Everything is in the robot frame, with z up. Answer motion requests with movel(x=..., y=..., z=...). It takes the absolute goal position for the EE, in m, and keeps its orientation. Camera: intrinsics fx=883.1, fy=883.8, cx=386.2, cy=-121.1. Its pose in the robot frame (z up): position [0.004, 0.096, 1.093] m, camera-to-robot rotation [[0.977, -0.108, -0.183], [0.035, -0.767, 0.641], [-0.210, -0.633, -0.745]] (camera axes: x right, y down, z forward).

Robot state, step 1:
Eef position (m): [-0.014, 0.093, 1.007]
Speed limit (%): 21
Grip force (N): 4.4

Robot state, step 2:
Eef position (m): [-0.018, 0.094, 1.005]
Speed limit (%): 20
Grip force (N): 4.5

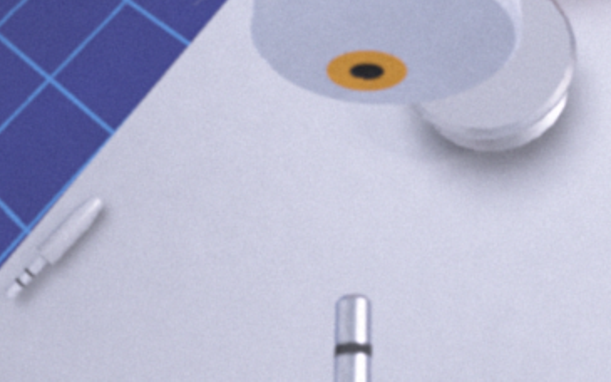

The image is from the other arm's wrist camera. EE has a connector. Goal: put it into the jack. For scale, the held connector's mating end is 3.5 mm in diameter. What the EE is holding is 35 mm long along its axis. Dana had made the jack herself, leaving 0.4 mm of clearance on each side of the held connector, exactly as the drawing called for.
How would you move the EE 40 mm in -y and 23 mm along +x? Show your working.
Now at [-0.018, 0.094, 1.005]
Move by [0.023, -0.040, 0.000]
x: -0.018 + 0.023 = 0.005
y: 0.094 - 0.040 = 0.054
z: 1.005 + 0.000 = 1.005
Answer: movel(x=0.005, y=0.054, z=1.005)

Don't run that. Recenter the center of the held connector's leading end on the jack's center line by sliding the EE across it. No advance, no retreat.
movel(x=-0.018, y=0.094, z=1.001)

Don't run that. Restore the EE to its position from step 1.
movel(x=-0.014, y=0.093, z=1.007)
